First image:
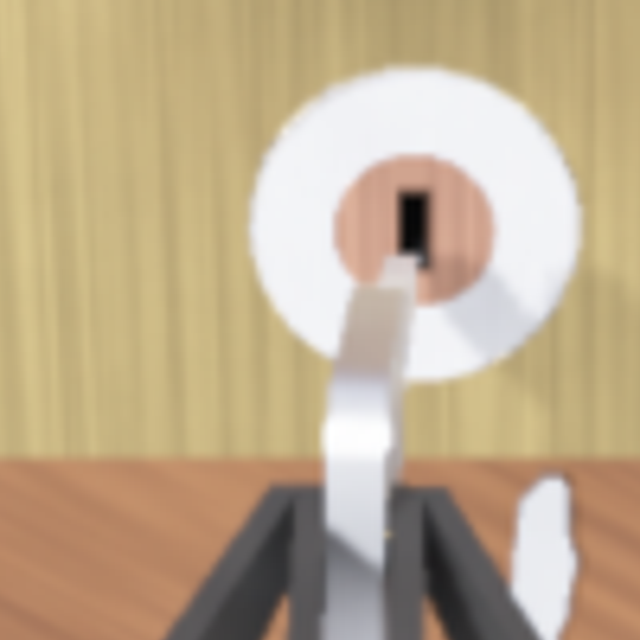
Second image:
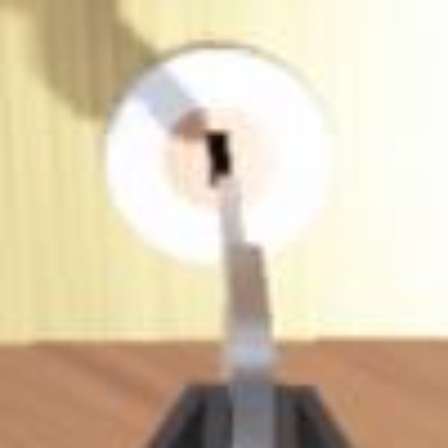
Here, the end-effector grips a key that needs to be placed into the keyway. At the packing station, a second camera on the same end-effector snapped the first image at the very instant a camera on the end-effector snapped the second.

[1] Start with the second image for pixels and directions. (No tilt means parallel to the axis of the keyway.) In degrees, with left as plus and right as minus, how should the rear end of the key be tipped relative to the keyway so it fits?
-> +2°
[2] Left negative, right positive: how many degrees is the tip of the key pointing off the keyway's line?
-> -2°
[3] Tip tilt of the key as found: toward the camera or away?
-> As found, the tip is tilted 2° toward the camera.
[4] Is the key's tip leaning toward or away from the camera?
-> It's leaning toward the camera.
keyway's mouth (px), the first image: [414, 231]
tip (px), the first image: [402, 268]
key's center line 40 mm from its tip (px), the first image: [364, 500]
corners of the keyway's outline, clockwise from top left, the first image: [396, 188], [431, 188], [432, 272], [397, 273]
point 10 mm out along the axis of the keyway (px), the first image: [413, 281]
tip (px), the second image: [227, 193]
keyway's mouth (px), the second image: [219, 159]
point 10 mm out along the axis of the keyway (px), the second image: [219, 195]
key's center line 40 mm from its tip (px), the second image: [246, 397]
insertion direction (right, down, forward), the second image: [0.03, -0.30, 0.95]
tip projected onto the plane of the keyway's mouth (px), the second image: [227, 162]
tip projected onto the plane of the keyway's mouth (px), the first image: [403, 226]
